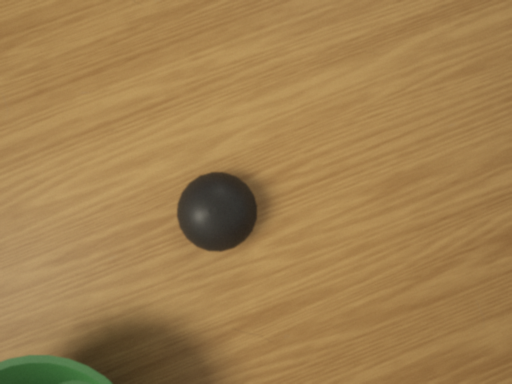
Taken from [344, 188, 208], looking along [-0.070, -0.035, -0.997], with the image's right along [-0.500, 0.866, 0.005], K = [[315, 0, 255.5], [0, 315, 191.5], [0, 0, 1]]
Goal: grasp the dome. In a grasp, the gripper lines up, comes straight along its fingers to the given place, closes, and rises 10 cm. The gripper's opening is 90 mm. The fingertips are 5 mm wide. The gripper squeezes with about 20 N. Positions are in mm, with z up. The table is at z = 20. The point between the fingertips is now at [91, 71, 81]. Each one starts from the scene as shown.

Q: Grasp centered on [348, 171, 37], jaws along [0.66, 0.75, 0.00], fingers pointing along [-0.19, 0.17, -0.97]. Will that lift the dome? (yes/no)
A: no

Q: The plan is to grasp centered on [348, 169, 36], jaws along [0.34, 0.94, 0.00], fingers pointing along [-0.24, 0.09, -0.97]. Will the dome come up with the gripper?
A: No.
